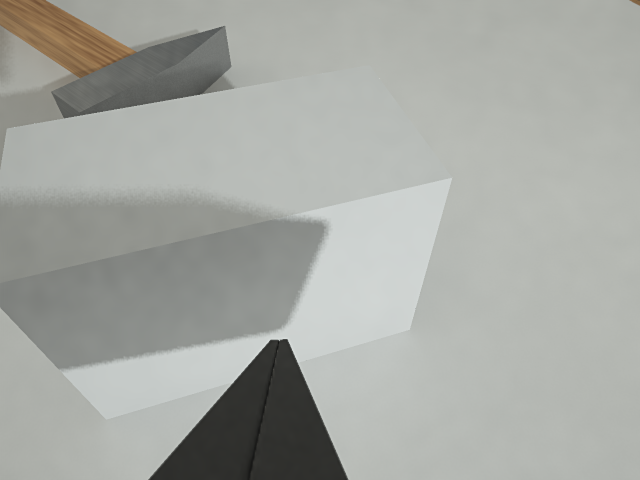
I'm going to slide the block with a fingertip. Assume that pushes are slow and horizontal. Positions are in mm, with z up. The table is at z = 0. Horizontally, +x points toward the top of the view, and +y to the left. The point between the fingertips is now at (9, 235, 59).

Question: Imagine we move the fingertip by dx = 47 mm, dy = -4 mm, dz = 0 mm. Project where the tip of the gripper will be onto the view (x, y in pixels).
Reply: (301, 221)

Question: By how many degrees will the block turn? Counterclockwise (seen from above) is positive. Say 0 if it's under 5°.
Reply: 17

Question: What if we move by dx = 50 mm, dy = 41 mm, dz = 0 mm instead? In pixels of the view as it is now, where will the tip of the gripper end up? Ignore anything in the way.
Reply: (164, 214)

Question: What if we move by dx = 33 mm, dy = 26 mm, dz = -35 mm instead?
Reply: (219, 316)

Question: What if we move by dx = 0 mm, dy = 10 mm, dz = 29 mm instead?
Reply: (226, 290)

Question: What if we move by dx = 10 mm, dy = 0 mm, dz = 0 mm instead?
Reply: (281, 319)
